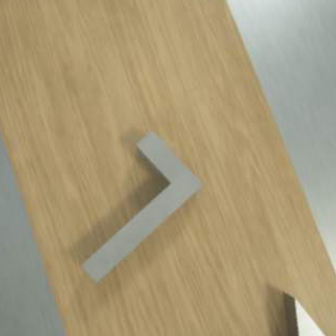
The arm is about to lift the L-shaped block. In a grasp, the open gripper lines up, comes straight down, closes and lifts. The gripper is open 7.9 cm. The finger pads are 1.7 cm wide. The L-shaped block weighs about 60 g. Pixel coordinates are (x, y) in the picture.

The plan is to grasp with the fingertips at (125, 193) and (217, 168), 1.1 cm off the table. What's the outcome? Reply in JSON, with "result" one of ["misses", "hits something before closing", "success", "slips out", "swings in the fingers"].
{"result": "success"}
